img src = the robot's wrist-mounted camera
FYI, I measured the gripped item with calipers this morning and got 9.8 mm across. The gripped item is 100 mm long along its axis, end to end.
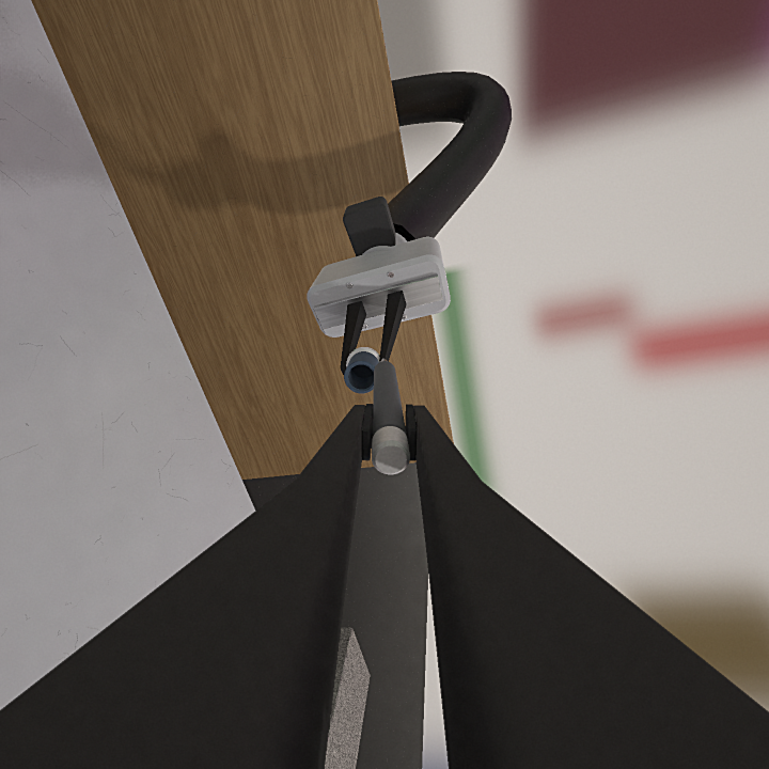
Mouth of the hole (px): (361, 377)
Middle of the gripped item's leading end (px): (383, 358)
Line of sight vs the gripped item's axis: 15 degrees
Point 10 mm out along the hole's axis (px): (359, 383)
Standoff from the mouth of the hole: 0.2 mm
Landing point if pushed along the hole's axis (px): (383, 358)
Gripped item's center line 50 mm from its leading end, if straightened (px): (381, 391)
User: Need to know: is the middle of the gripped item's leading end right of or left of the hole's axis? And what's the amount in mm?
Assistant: Right, 10.0 mm
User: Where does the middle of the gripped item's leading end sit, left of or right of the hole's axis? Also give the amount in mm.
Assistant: Right, 10.0 mm
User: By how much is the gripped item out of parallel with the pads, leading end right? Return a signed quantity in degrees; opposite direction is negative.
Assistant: -2
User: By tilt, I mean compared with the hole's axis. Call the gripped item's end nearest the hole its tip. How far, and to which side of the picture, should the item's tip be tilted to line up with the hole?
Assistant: 2° to the right
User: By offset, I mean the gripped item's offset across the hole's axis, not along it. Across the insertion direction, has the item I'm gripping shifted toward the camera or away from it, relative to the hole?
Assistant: It has shifted toward the camera.
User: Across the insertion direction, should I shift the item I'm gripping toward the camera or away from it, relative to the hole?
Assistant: I should shift it away from the camera.
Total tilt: 2 degrees
